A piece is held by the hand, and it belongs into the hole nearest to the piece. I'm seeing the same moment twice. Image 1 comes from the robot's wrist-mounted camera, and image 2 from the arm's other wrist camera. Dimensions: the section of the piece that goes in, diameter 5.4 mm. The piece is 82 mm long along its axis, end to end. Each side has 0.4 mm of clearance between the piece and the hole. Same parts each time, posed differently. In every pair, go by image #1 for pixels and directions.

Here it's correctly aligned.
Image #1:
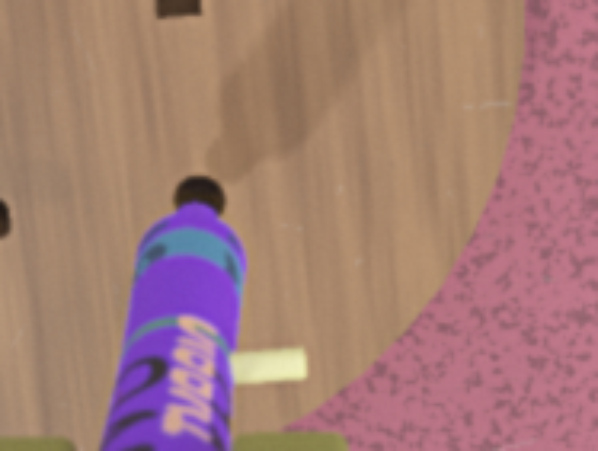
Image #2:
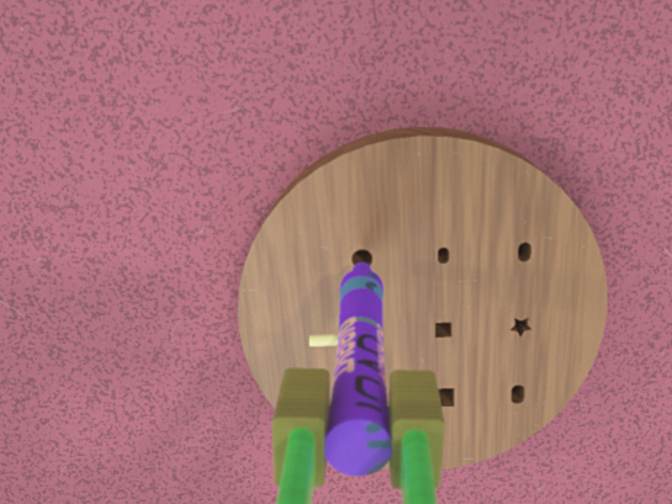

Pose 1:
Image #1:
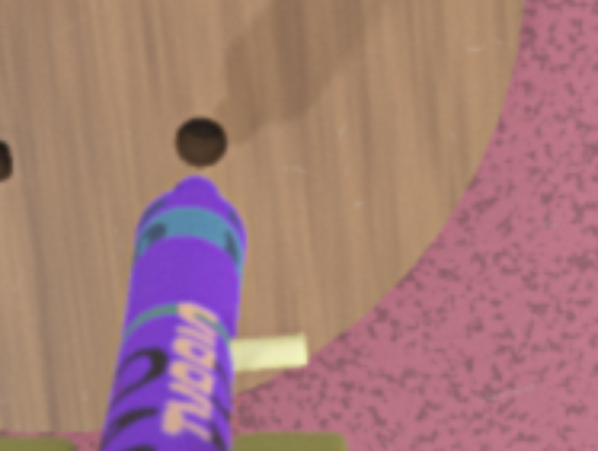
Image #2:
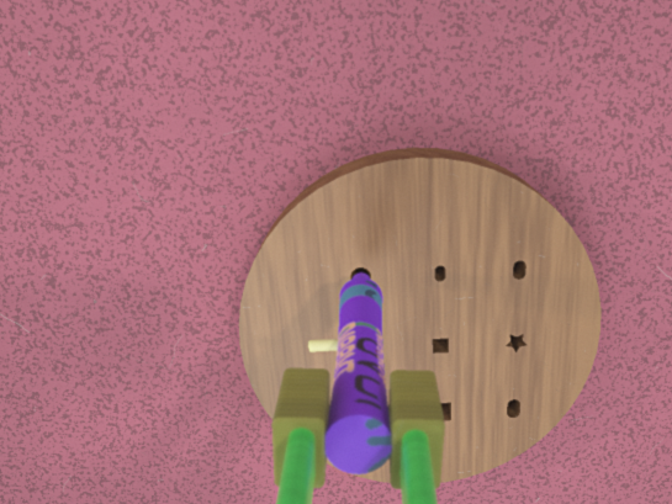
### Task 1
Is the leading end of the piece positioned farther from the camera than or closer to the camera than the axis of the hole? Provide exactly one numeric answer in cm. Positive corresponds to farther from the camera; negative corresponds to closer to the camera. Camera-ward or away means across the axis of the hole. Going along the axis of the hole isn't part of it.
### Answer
0.3
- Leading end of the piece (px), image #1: (195, 198)
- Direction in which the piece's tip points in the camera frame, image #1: [0.02, -0.30, 0.95]

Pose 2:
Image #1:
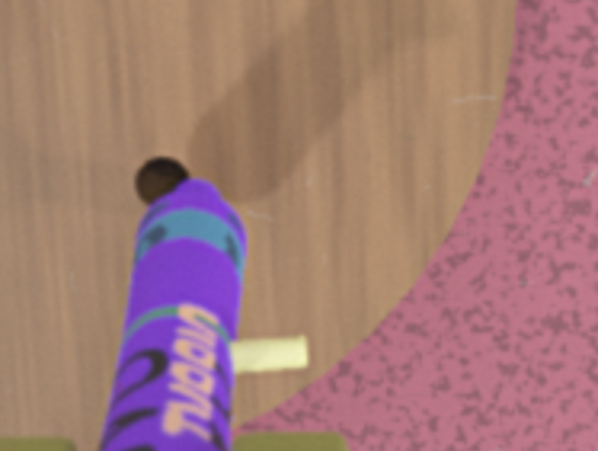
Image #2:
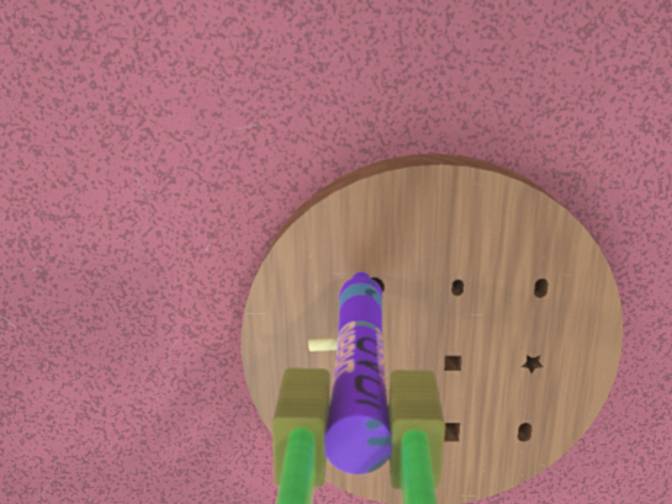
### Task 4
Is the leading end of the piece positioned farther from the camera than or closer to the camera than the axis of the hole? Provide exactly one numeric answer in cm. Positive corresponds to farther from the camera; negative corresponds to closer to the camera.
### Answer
0.1
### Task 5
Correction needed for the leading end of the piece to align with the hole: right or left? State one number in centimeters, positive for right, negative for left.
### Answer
-0.4
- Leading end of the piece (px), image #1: (196, 201)
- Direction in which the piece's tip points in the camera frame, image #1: [0.02, -0.29, 0.96]
